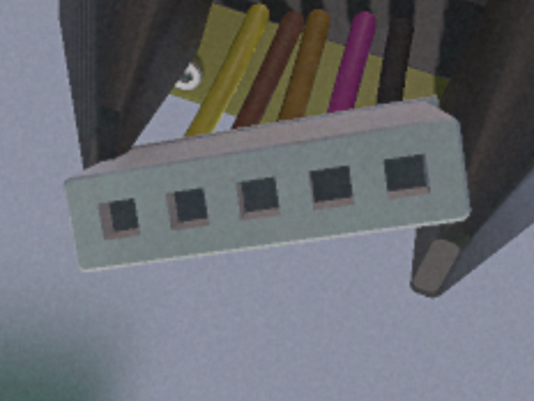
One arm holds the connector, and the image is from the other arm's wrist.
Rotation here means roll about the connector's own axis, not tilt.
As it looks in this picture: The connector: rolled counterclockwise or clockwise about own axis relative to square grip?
counterclockwise
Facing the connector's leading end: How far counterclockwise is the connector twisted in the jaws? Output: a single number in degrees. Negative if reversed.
29
